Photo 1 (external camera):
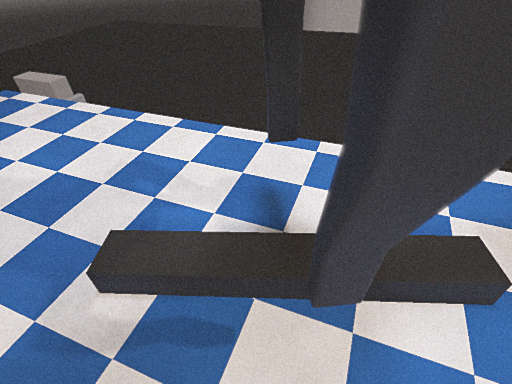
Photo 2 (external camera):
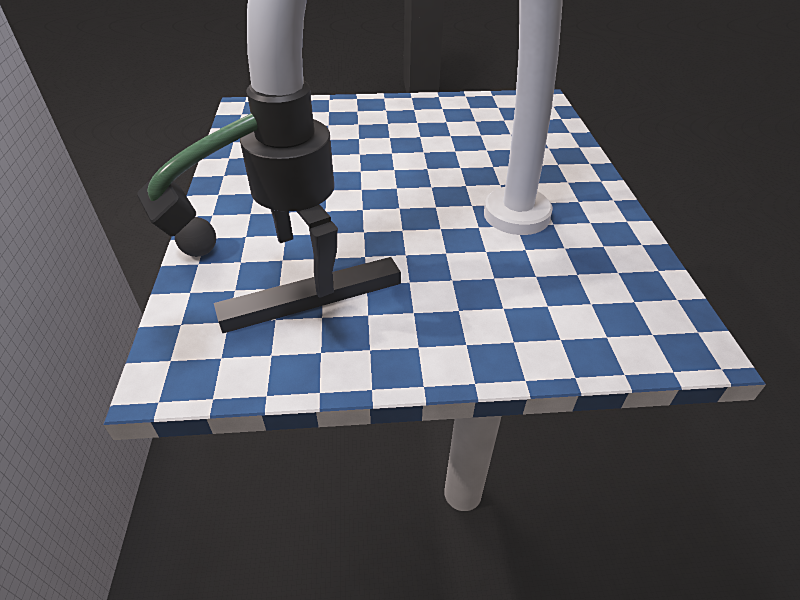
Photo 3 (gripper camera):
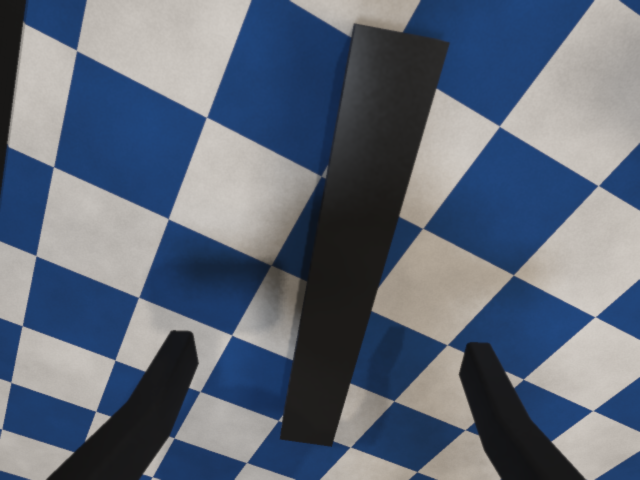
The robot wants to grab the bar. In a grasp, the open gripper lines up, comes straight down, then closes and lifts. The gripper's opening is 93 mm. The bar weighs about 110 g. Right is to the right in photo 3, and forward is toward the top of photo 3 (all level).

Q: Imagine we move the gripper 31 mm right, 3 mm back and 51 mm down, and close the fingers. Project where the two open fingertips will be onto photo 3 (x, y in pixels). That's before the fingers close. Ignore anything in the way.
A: [296, 276] and [499, 284]

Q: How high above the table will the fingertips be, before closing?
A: 6 mm

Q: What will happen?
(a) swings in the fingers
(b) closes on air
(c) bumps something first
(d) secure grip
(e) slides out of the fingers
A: d
